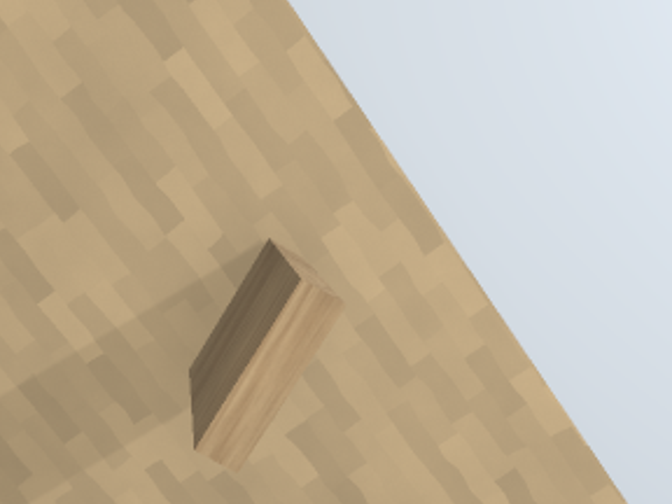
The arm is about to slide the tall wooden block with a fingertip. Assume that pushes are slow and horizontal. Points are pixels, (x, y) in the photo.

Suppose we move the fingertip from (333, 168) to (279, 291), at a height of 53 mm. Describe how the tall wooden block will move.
It slides along with almost no turn.
